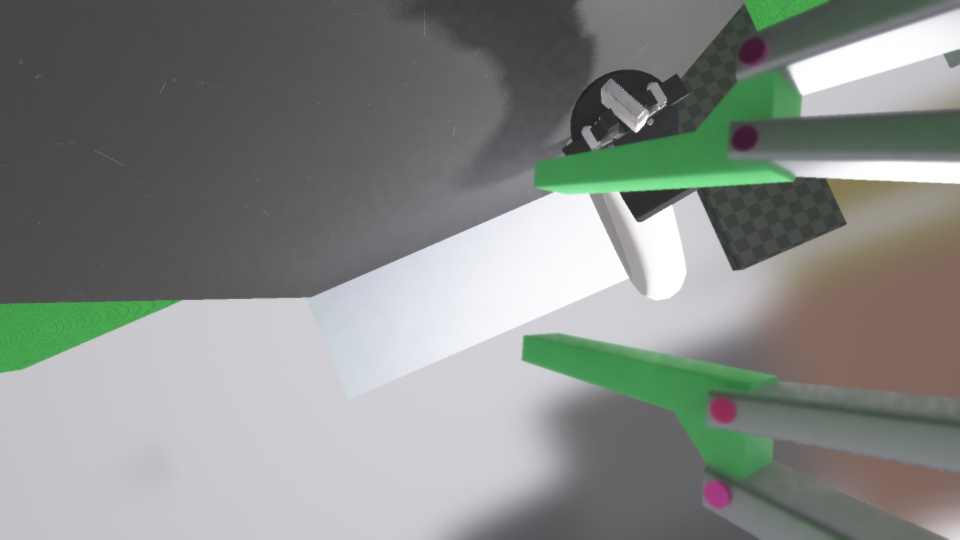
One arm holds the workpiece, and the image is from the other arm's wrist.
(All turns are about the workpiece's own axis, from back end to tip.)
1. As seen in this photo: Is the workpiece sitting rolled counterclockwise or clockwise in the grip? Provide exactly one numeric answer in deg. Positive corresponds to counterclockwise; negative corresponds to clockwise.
16

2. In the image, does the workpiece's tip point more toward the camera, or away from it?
toward
